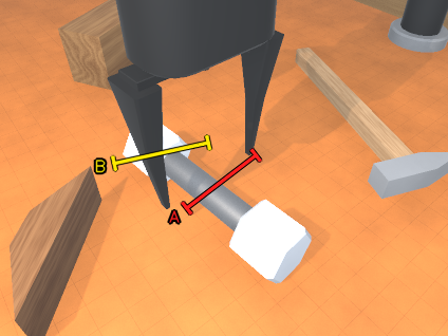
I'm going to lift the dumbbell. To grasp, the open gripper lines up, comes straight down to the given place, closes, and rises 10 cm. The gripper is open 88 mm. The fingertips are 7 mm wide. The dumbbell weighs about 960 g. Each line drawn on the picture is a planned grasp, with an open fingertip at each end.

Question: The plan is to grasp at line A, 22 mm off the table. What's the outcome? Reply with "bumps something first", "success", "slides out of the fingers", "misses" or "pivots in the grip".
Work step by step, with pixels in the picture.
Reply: Open fingertips: [186, 208] and [255, 155]
Way in: clear.
The fingers overlap it by 13 mm from their tips.
Width at the pads: 23 mm
Once gripped, the pads press on it head-on.
Weight: about 960 g
Center of mass: [207, 191], 0 mm horizontally from the middle of where it's gripped
The pads can hold that.
Answer: success
